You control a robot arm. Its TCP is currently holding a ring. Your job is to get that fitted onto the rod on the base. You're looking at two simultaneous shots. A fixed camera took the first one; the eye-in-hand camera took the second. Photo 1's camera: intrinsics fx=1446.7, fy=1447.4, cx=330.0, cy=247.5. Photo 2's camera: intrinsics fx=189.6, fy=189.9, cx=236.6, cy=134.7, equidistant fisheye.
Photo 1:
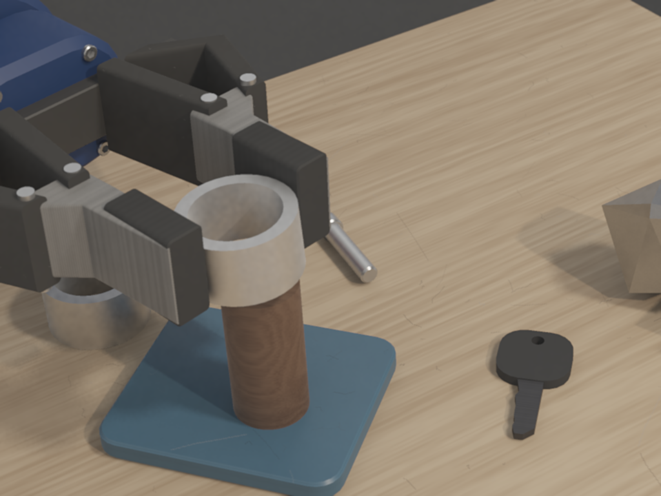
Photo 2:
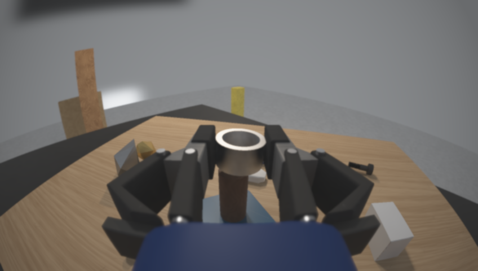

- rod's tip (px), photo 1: (259, 282)
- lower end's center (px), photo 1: (244, 267)
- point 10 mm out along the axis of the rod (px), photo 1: (256, 253)
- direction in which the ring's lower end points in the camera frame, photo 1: [0.10, 0.78, 0.61]
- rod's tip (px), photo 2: (233, 170)
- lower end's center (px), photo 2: (239, 162)
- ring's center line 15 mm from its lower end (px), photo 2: (240, 143)
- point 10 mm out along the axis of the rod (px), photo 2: (233, 158)
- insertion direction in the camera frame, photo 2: [-0.02, 0.92, 0.39]
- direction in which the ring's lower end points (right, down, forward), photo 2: [-0.07, 0.91, 0.40]
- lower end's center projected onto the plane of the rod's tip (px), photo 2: (238, 170)
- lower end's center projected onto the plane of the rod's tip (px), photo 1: (247, 288)
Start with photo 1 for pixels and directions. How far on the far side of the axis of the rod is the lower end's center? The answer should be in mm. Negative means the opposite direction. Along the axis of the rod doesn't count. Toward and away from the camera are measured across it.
-2
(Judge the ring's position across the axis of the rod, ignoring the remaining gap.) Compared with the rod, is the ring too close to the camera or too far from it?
Too close
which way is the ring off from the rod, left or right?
left
